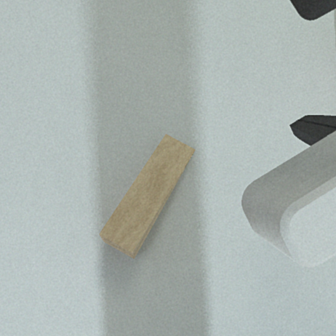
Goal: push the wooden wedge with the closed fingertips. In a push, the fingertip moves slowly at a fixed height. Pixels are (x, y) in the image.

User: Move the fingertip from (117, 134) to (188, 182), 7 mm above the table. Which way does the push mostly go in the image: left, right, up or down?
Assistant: right

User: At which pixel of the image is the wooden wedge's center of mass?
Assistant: (141, 207)

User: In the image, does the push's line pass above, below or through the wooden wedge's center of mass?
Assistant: Above it

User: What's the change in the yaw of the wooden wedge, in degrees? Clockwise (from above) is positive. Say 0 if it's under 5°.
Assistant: 42
